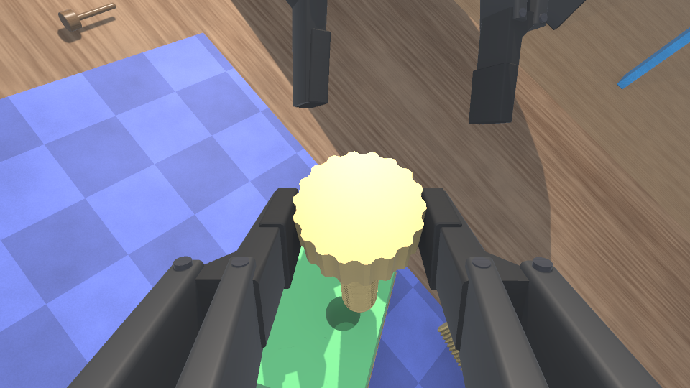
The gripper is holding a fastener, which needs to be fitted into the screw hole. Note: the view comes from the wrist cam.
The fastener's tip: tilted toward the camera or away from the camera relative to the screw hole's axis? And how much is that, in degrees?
0°
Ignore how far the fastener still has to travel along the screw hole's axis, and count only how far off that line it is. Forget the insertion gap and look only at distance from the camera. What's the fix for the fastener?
Move it toward the camera.
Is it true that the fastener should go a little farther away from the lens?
No
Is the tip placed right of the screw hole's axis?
yes
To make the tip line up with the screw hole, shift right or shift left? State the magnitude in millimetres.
10.1 mm left
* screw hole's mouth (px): (343, 313)
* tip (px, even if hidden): (359, 295)
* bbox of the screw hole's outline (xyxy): [325, 296, 360, 330]
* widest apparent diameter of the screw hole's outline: 35 px
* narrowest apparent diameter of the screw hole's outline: 34 px
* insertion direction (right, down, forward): [0.03, 0.56, 0.83]
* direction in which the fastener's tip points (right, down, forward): [0.03, 0.56, 0.83]
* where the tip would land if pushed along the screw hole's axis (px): (359, 303)
